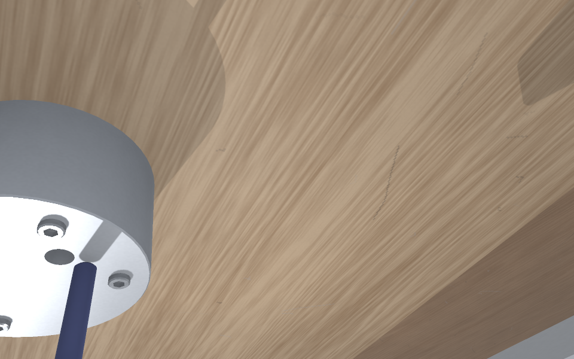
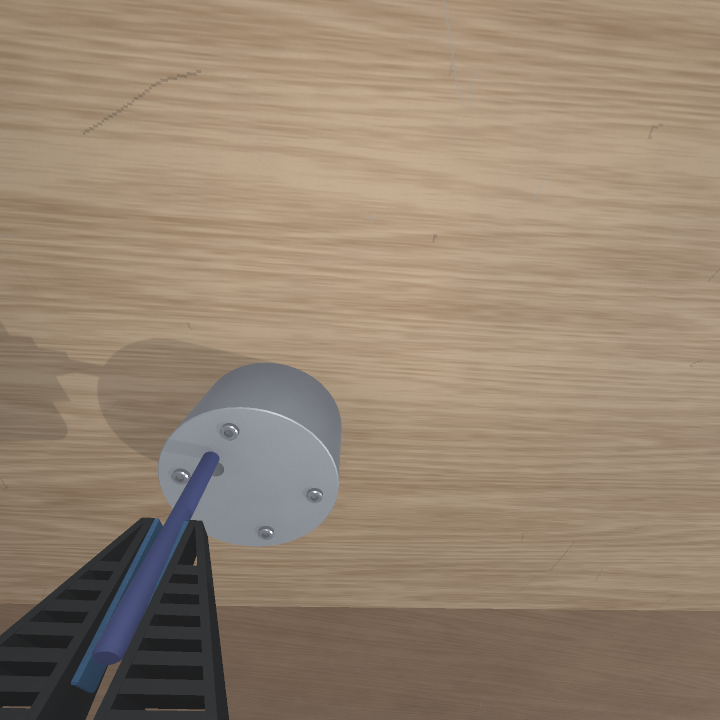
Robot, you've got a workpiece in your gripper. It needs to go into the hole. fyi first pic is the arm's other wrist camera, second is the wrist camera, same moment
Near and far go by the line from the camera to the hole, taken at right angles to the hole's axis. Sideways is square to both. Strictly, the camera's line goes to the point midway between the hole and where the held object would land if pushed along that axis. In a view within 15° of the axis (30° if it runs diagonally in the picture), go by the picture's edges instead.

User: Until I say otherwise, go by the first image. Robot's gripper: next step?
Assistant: Tilt the workpiece's back end 3° closer to the camera, pivoting on its tip. Move the workpiece 6 mm left and 1 mm closer to the camera. Then push it straight in.
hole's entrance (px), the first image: (59, 257)
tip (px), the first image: (85, 266)
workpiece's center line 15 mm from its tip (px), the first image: (74, 327)
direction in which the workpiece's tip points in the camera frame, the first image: [-0.19, -0.72, 0.67]
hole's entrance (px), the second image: (214, 468)
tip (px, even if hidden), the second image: (211, 456)
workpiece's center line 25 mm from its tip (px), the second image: (175, 526)
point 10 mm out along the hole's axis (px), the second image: (200, 492)
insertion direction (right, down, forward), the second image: [-0.03, -0.38, 0.92]
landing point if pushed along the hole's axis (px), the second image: (213, 453)
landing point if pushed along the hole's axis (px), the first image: (86, 261)
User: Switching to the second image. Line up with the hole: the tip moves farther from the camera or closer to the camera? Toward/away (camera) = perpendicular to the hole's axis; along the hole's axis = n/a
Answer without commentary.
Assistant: farther
